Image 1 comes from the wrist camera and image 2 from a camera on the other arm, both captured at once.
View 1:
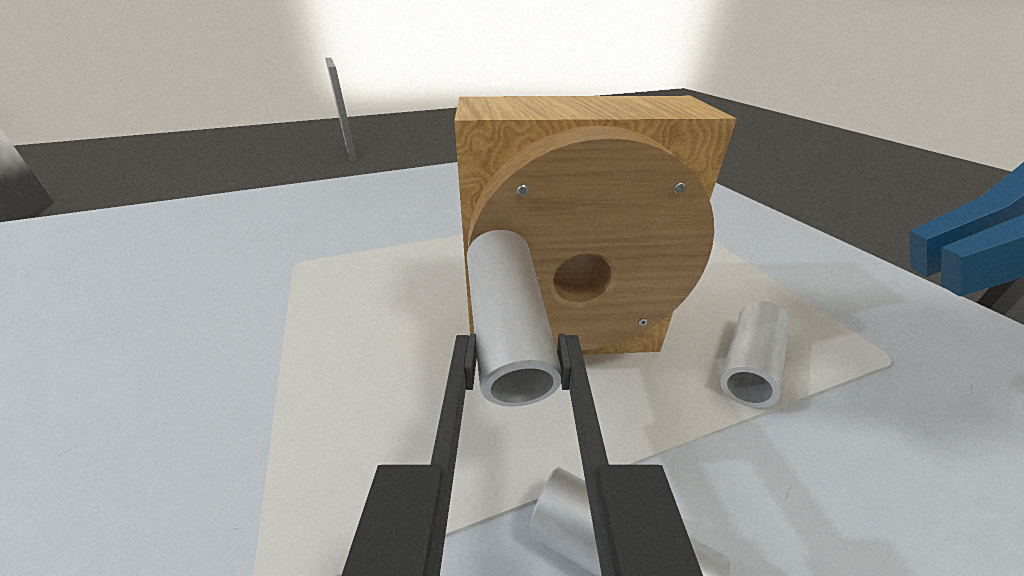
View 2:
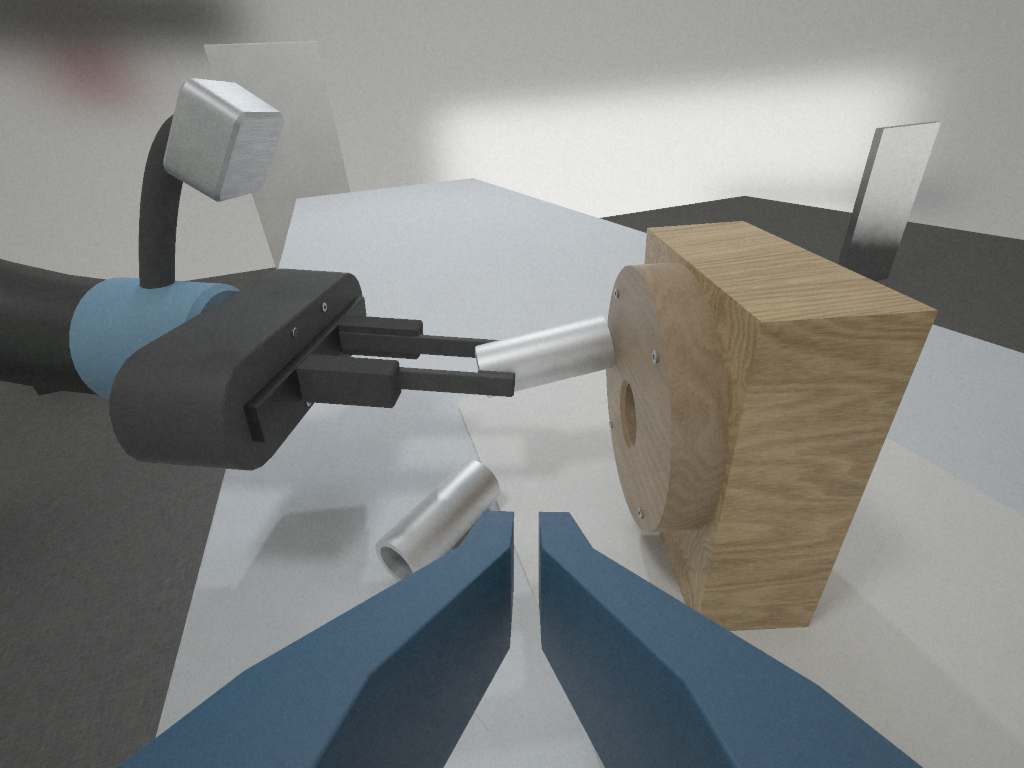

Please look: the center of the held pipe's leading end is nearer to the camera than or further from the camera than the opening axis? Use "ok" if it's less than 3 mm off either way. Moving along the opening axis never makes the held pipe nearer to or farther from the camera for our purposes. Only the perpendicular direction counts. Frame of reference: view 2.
Further
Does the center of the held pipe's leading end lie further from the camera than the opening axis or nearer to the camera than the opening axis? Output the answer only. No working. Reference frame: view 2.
Further
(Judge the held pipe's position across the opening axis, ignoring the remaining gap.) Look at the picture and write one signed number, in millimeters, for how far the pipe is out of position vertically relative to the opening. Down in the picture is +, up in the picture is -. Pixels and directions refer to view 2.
-36 mm
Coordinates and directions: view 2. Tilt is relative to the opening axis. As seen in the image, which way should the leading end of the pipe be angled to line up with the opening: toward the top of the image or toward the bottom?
bottom
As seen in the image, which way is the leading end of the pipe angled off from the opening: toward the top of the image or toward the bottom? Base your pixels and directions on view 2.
top
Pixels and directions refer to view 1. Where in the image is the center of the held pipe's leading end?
x=498, y=254
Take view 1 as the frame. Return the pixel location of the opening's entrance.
x=583, y=281
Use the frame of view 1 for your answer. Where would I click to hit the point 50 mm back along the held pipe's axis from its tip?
x=514, y=345
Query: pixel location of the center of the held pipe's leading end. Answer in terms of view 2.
x=606, y=341
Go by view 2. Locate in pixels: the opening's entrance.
x=627, y=414
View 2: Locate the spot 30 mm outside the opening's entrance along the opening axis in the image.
x=562, y=418
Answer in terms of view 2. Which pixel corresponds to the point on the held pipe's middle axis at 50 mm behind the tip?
x=512, y=364
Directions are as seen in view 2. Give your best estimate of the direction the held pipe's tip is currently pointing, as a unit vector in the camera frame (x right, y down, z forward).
[0.97, -0.24, -0.03]
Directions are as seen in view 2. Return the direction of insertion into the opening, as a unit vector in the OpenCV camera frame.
[1.00, -0.06, -0.03]
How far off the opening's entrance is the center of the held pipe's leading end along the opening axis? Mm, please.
3 mm
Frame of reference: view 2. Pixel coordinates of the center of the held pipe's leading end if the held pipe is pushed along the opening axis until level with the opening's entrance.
x=611, y=341
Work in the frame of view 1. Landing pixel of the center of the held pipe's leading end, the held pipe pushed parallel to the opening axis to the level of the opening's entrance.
x=498, y=251
